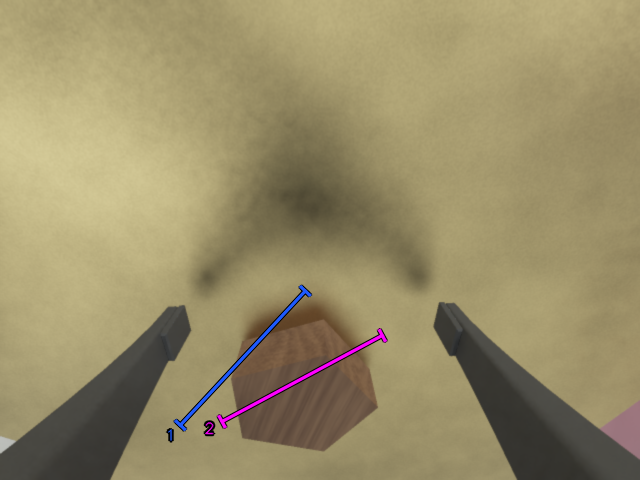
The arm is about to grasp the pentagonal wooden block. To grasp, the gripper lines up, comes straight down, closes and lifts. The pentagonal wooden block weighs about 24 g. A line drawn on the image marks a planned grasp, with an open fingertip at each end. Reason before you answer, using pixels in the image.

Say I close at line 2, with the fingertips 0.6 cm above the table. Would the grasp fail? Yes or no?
Open fingertips: (222, 421) and (382, 335)
Way in: clear.
The fingers overlap it by 1.2 cm from their tips.
Width at the pads: 5.4 cm
Once gripped, the pads press on it head-on.
Weight: about 24 g
Center of mass: (301, 388), 0.3 cm horizontally from the middle of where it's gripped
The pads can hold that.
Answer: No
